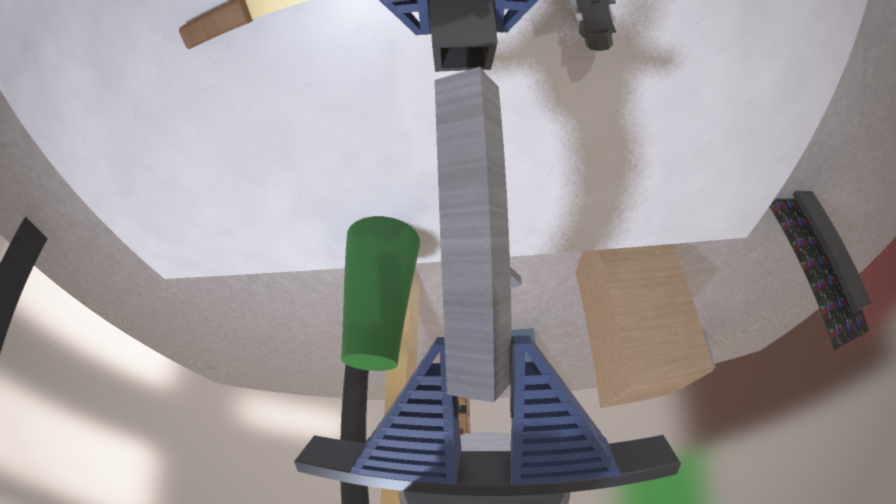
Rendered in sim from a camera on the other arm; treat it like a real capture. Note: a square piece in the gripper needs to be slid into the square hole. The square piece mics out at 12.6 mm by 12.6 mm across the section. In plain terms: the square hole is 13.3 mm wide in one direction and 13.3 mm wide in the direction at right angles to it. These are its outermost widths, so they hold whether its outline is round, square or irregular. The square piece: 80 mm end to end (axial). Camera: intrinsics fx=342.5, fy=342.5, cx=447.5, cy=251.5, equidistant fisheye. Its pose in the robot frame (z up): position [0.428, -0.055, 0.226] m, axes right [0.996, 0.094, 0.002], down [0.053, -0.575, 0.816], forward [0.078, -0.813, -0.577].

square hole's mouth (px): (463,57)
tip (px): (467,82)
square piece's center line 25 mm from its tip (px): (473,173)
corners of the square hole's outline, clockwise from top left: (440,47), (489,46), (484,67), (441,68)
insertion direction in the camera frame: [-0.05, -1.00, -0.07]
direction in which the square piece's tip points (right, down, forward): [-0.04, -1.00, -0.02]
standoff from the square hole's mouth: 11.1 mm
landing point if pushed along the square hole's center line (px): (464,47)
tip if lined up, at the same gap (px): (466,91)
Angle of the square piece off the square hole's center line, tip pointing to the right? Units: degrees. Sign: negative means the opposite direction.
0
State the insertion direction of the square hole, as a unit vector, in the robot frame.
[-0.11, 0.62, -0.78]
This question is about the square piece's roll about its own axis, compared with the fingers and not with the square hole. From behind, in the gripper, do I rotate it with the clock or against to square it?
with
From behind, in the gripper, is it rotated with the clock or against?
against
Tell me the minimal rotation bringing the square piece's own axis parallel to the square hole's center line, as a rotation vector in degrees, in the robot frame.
[3, 1, 0]
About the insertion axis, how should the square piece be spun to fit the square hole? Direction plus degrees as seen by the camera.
CW 28°
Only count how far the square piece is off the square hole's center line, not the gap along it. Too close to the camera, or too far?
Too close.
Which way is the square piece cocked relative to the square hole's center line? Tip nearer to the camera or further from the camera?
further
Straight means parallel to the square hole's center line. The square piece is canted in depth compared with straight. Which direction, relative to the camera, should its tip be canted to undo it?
Toward the camera
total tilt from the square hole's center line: 3 degrees
